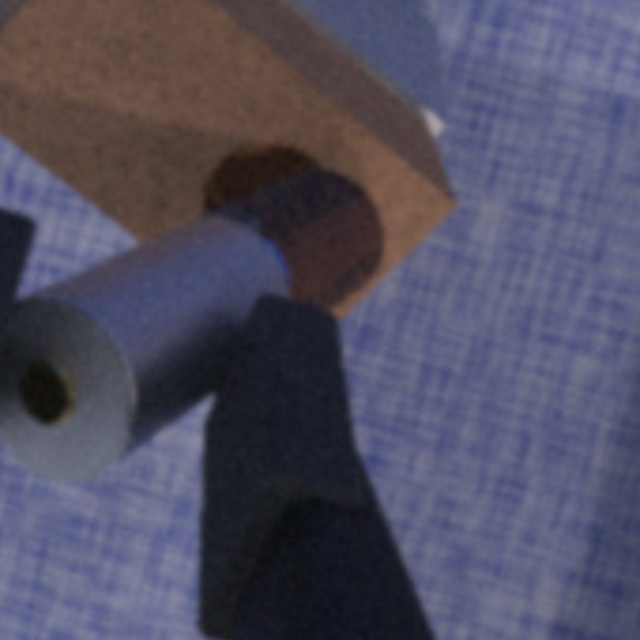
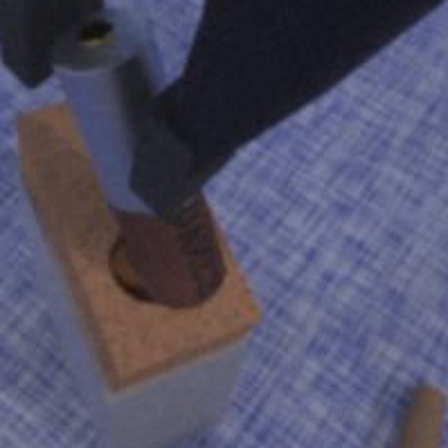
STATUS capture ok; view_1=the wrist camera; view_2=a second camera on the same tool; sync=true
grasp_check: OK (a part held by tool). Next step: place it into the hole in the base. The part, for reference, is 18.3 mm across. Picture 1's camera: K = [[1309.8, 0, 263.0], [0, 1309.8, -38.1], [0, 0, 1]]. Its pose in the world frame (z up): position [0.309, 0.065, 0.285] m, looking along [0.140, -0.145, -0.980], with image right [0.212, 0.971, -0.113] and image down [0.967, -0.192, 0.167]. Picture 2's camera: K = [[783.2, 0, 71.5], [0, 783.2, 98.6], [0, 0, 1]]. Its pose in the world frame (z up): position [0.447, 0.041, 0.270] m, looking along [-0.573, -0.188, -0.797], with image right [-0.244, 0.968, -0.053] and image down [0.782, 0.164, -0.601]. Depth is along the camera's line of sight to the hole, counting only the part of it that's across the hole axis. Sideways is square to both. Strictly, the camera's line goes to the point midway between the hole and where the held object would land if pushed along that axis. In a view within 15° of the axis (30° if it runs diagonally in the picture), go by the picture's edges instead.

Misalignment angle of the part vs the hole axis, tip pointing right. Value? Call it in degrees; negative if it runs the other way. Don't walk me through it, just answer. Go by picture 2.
+28
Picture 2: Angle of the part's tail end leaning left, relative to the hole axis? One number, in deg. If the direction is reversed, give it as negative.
+28
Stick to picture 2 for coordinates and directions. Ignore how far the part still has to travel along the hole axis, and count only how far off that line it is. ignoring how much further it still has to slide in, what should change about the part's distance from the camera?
make it farther
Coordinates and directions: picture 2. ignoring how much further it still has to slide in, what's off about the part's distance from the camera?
it's too close
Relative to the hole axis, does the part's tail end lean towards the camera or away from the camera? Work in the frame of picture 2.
Away
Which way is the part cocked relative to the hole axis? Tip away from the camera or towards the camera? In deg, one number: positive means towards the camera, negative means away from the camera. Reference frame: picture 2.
+14
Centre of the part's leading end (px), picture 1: [324, 232]
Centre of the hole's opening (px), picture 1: [268, 204]
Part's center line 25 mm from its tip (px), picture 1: [243, 279]
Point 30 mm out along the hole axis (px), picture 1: [274, 319]
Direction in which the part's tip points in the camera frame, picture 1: [0.44, -0.05, 0.89]
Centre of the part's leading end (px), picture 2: [184, 274]
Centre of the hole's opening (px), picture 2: [152, 260]
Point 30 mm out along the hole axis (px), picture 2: [168, 217]
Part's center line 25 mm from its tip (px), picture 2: [156, 197]
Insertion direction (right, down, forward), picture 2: [-0.01, 0.46, 0.89]
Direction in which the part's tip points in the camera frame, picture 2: [0.31, 0.75, 0.59]
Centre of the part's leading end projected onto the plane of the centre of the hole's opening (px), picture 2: [180, 281]
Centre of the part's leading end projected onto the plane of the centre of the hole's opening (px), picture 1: [322, 213]
